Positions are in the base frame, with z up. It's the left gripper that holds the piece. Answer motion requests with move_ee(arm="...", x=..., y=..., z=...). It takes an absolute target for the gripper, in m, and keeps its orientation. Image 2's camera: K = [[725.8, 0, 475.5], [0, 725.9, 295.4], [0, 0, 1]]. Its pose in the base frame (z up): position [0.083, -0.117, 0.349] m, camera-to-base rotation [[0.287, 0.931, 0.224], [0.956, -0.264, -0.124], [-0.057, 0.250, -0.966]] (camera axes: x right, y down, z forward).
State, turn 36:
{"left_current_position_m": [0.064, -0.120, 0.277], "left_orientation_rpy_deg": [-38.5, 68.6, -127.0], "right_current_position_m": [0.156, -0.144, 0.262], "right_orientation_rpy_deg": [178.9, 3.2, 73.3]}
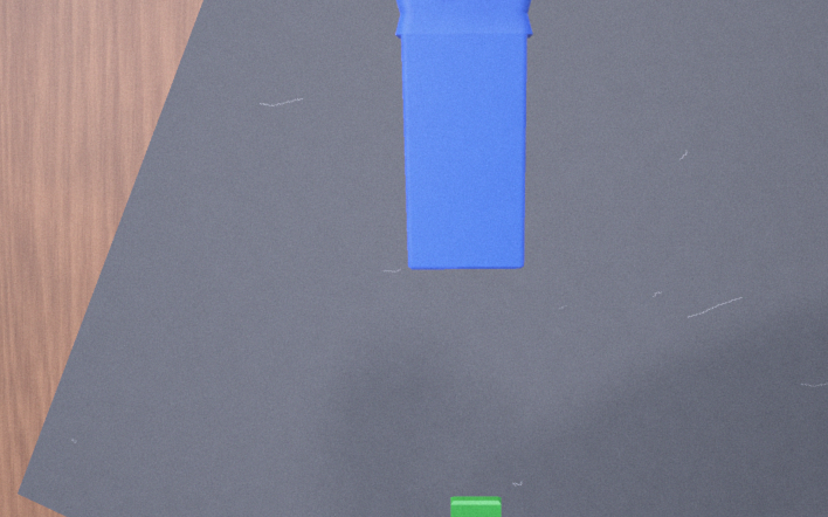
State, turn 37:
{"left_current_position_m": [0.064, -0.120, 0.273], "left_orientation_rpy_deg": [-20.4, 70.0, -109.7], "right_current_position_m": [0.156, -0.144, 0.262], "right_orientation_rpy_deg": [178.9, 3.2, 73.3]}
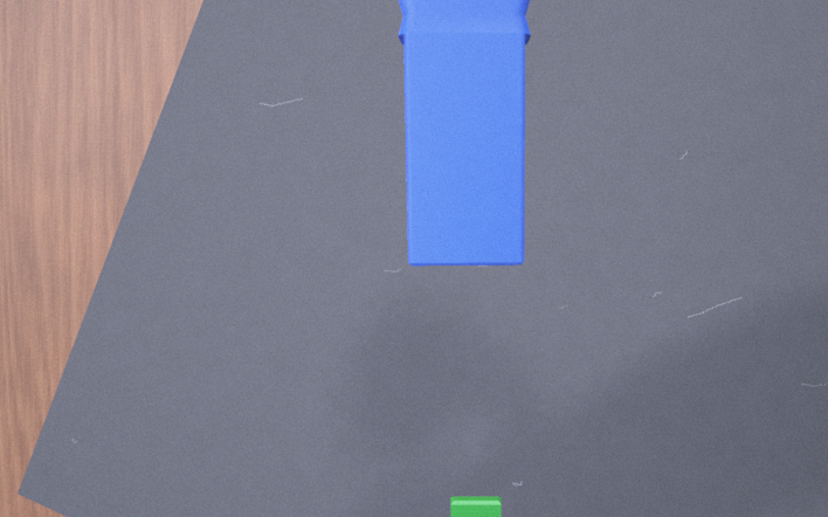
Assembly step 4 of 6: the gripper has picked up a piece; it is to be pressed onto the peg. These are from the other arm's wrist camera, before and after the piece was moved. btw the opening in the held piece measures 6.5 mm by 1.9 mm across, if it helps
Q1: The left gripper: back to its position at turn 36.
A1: move_ee(arm="left", x=0.064, y=-0.120, z=0.277)
